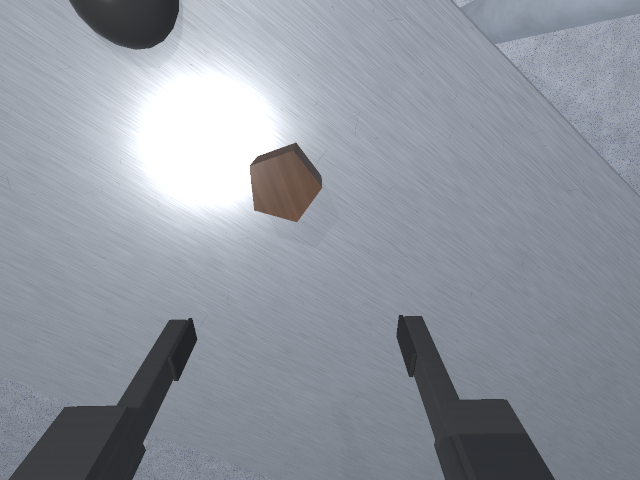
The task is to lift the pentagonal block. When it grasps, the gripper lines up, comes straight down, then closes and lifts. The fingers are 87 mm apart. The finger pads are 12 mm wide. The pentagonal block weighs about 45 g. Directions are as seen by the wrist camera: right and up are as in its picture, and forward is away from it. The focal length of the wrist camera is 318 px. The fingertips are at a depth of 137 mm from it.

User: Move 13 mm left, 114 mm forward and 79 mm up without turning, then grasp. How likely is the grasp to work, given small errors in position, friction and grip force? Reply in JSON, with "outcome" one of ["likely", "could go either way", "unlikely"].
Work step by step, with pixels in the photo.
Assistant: Open fingertips: (234, 187) and (345, 186)
Their height above the table: 29 mm
Way in: clear.
The fingers overlap it by 6 mm from their tips.
Width at the pads: 53 mm
Once gripped, the pads press on it head-on.
Weight: about 45 g
Center of mass: (285, 182), 3 mm horizontally from the middle of where it's gripped
The pads can hold that.
Answer: {"outcome": "likely"}
